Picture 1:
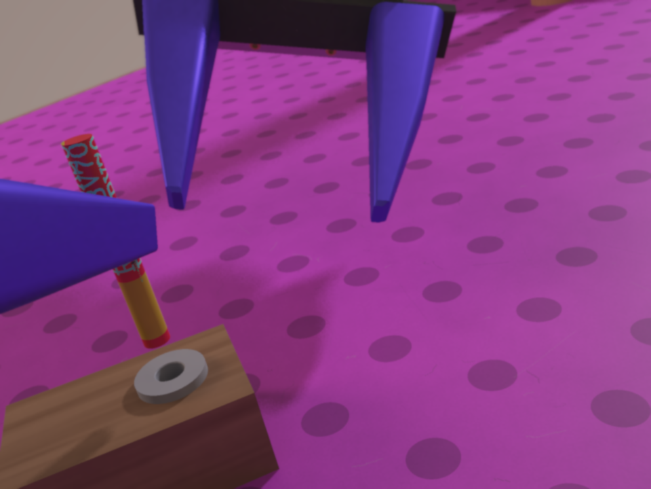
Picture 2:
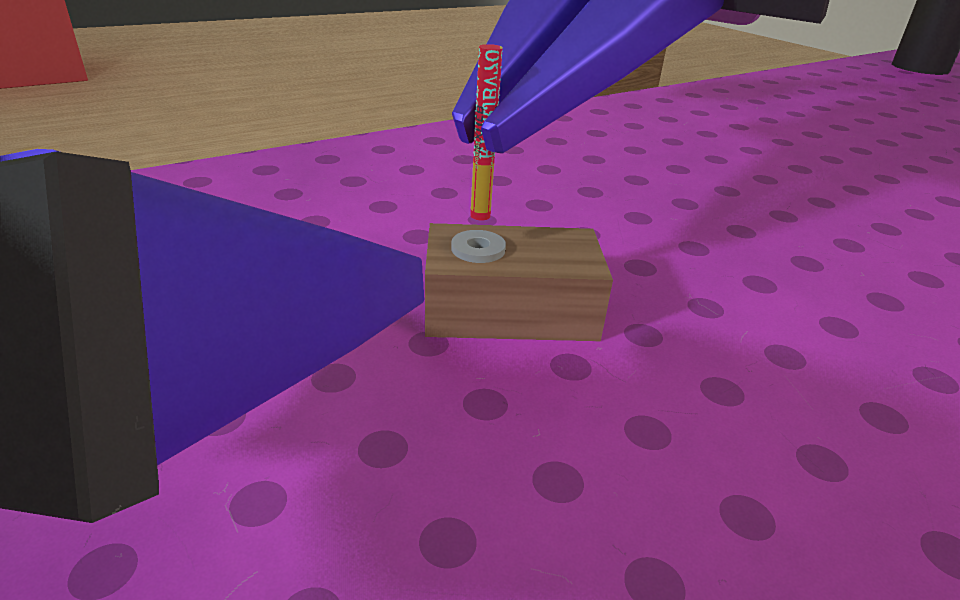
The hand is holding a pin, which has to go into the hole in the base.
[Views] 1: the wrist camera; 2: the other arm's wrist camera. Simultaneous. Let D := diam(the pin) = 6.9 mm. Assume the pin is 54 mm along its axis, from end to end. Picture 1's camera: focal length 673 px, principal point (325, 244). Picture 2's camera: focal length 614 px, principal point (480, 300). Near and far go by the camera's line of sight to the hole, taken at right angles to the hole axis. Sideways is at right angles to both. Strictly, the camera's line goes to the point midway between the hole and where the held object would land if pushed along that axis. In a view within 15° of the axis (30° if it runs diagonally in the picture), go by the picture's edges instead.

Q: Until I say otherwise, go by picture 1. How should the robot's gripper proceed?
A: It's lined up and straight, so push it straight in.
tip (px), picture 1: (157, 340)
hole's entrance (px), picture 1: (169, 371)
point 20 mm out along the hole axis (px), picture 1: (144, 307)
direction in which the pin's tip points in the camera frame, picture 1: [0.21, 0.87, 0.44]
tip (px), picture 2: (480, 215)
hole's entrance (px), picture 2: (478, 242)
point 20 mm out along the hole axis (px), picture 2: (481, 189)
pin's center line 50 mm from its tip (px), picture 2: (489, 62)
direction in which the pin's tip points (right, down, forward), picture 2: [-0.06, 0.83, 0.56]
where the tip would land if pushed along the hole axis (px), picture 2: (478, 242)
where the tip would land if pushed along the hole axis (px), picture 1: (169, 372)
